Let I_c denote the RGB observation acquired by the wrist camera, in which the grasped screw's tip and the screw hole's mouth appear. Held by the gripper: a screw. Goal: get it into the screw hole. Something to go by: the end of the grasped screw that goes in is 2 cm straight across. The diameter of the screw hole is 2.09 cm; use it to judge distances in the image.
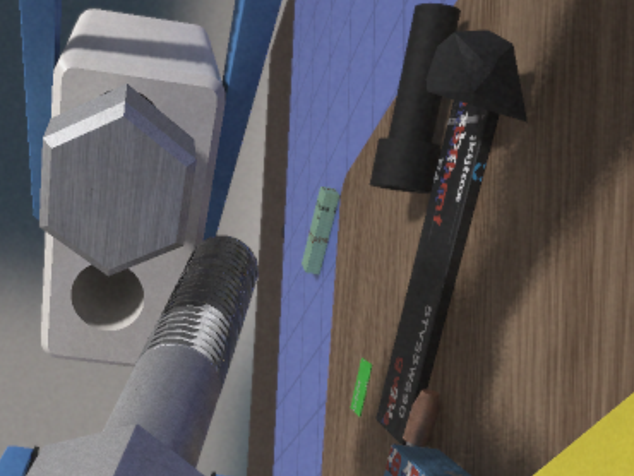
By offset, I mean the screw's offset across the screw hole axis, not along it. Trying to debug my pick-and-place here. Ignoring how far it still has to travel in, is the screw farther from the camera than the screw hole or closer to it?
Closer
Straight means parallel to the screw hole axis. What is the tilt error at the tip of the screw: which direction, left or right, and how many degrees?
Right, 12.7°
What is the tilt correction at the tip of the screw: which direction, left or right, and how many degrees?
Left, 12.7°
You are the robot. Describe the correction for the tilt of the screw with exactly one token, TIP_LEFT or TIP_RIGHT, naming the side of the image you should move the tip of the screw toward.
TIP_LEFT
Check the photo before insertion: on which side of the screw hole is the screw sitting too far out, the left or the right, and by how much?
The right, 33 mm
